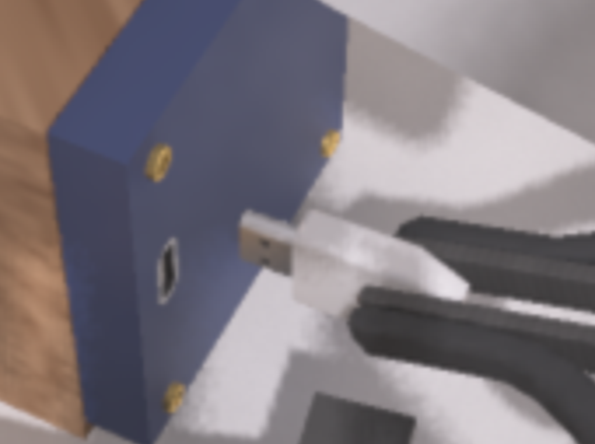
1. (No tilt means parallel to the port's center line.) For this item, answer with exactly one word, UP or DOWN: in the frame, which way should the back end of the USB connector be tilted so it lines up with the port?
DOWN
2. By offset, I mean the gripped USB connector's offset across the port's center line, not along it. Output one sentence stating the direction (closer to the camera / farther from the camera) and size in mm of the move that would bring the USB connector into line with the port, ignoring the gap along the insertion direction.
Move it 9.6 mm farther from the camera.
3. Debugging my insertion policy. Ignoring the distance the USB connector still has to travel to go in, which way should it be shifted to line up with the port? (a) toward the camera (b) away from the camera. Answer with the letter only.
b
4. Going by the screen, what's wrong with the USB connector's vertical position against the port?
It's high
